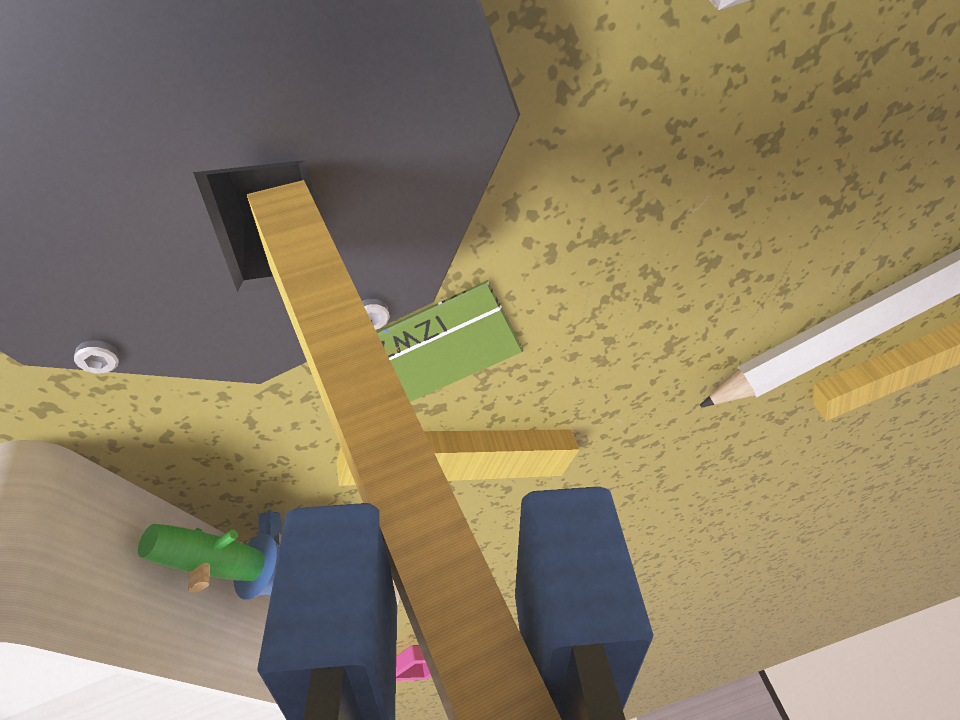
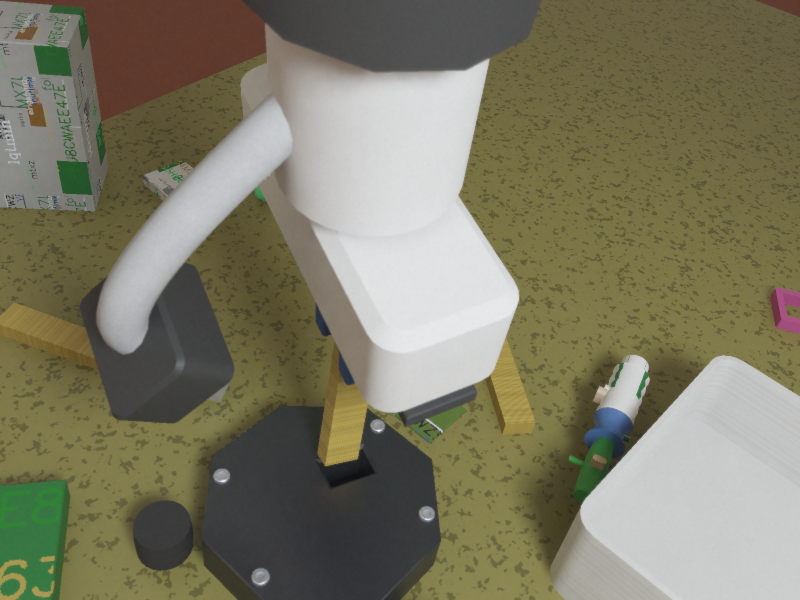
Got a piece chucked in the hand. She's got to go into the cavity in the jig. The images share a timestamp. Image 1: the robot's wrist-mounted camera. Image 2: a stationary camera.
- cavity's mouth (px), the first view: (269, 231)
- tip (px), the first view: (286, 226)
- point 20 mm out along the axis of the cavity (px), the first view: (272, 322)
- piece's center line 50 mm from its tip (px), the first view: (424, 547)
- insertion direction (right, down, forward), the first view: [-0.24, -0.72, 0.64]
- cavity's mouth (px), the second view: (347, 466)
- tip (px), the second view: (337, 456)
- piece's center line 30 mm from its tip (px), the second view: (347, 395)
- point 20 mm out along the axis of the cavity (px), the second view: (351, 435)
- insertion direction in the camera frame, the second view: [-0.13, 0.72, 0.68]
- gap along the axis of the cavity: 0.0042 m
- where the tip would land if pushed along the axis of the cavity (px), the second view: (336, 462)
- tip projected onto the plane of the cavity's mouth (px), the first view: (285, 209)

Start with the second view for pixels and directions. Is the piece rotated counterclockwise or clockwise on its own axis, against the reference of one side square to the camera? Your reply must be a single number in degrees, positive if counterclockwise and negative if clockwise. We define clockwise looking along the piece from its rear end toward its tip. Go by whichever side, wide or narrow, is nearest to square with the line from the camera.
31

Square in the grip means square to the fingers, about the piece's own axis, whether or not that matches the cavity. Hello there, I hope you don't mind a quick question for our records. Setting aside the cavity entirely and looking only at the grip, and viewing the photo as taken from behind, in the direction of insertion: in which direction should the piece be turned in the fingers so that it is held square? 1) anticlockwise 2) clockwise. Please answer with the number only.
1

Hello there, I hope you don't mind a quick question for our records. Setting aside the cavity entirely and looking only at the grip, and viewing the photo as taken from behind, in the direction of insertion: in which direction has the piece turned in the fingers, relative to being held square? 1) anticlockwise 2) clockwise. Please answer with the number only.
2

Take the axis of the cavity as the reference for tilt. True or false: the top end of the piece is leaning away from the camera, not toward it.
True

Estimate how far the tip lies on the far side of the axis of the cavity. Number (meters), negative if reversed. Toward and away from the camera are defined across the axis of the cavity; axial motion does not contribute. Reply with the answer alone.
0.0009

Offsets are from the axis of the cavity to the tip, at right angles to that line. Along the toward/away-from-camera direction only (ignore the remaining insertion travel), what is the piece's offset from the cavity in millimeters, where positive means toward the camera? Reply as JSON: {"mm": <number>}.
{"mm": -0.9}

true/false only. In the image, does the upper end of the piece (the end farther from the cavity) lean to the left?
false

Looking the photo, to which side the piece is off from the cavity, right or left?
Left

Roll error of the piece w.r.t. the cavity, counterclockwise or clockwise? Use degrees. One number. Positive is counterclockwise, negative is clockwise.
0
